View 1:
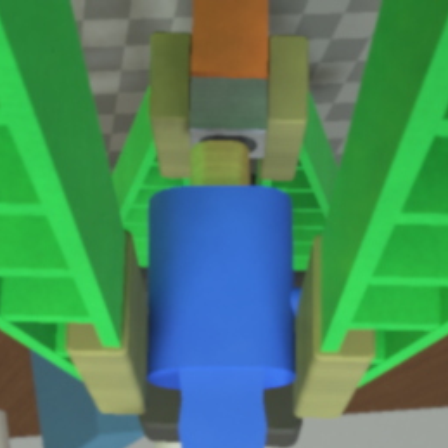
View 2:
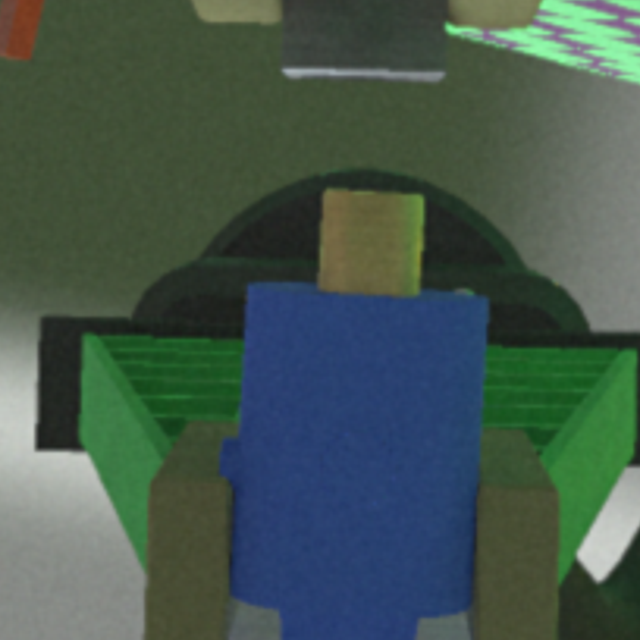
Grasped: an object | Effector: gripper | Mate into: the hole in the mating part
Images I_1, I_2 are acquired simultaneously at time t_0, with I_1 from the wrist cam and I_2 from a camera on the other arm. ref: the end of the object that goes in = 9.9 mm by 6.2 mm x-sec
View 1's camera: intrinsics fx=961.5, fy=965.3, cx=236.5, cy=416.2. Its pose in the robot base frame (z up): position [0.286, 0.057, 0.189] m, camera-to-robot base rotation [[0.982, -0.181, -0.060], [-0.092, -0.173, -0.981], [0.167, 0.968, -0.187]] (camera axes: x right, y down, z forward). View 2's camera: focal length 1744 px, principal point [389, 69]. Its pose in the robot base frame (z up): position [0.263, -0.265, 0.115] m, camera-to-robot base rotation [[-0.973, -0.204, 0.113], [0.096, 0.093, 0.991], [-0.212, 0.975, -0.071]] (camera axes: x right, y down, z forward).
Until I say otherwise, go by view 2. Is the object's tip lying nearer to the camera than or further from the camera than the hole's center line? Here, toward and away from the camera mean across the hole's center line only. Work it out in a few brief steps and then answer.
View 2: leading end at [374, 192], hole at [363, 77]
View 1: leading end at [219, 149], hole at [227, 145]
Let g be the gap along the axis, d the offset away from view 2's camera, and s the offset to the right in view 2
s ≈ 1.3 mm
In view 2 it looks 11.3 mm out along the axis: 1.0 g + 0.04 d = 11.3
In view 1 it looks 0.8 mm out along the axis: 0.88 g - 0.47 d = 0.8
Solving: g = 10.6 mm, d = 18.1 mm
Answer: Further
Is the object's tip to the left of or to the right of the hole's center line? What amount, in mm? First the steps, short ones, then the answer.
Leading end at [374, 192], hole at [363, 77]
Gap along the axis ≈ 10.5 mm
Pushed straight in, it lands at [377, 86]
Its miss has a component of 13.9 px to the right
Scale that way ≈ 10.63 px/mm
Offset = 13.9 / 10.63 = 1.3 mm
Answer: Right, 1.3 mm
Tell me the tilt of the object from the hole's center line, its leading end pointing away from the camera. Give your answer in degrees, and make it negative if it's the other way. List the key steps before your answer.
If it were straight, the object would be seen about 91° from end-on
It's seen about 91° from end-on
Its rear end leans 91 - 91 = 0°
Answer: 0
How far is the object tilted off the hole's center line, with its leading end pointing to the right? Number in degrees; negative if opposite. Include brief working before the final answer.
Leading end at [374, 192]
30 mm back along its center line: [356, 498]
If it were straight, that would be at [365, 499]
The difference has a component of 9.5 px to the left
At about 10.19 px/mm, that's 9.5 / 10.19 = 0.9 mm
Its rear end leans asin(0.9 / 30) = 2° that way, so its leading end points to the right
Answer: 2
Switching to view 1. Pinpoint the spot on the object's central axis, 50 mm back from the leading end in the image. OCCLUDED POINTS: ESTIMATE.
[222, 443]
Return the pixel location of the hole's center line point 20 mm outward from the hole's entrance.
[225, 245]
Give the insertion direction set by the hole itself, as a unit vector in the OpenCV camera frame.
[0.02, -0.98, 0.21]
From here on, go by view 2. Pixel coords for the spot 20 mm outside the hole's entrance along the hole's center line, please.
[357, 304]
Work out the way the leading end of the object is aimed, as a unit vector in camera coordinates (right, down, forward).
[0.06, -1.00, 0.05]
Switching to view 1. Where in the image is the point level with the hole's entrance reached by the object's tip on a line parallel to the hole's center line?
[220, 92]
